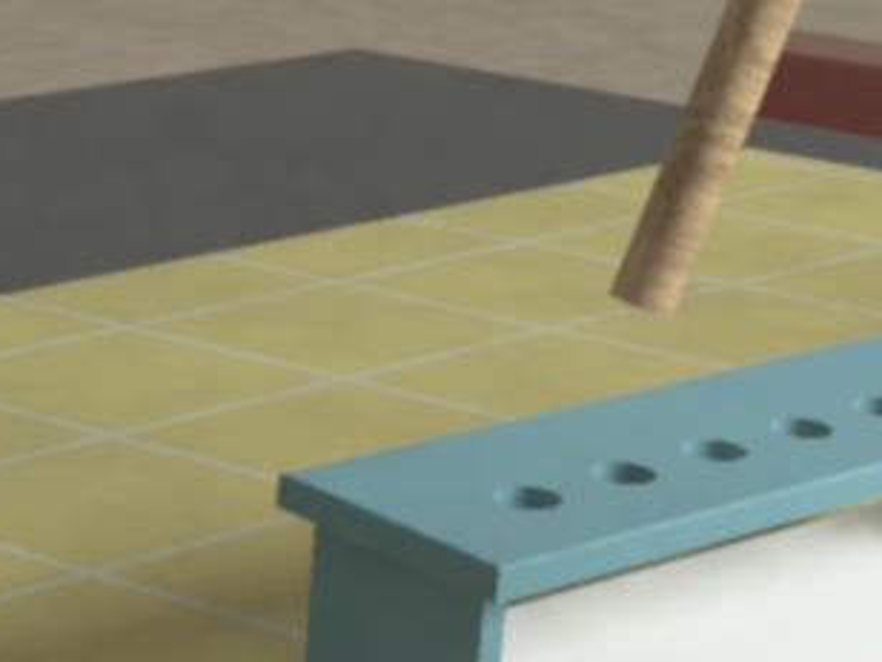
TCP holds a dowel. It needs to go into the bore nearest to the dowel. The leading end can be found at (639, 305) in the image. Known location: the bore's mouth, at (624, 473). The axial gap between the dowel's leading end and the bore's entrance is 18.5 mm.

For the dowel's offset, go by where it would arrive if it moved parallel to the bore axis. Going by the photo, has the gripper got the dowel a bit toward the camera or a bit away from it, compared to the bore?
A bit toward the camera, 3.3 mm.
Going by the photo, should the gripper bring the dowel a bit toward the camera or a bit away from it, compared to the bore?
A bit away from the camera, 3.3 mm.
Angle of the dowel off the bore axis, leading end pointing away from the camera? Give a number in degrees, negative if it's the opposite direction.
-10
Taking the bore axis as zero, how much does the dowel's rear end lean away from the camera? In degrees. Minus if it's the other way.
10
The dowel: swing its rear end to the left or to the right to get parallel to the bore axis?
Left
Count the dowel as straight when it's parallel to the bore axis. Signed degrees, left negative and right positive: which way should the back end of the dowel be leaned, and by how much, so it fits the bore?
-16°
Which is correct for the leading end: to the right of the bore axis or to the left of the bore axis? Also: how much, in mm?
0.1 mm left
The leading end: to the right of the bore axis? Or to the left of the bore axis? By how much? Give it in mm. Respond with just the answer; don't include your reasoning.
0.1 mm left
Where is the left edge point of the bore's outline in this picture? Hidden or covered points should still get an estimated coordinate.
(590, 470)
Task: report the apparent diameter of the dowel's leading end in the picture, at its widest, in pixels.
66
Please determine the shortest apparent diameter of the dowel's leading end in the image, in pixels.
7
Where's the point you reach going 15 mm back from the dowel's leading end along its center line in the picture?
(697, 163)
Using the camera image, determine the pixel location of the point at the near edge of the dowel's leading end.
(641, 309)
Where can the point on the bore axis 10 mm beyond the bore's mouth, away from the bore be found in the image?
(633, 378)
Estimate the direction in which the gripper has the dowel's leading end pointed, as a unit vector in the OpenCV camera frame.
[-0.38, 0.92, 0.09]
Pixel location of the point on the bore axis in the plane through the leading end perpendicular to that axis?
(642, 296)
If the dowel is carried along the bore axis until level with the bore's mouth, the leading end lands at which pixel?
(622, 483)
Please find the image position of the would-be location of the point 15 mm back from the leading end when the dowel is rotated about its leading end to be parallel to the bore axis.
(654, 157)
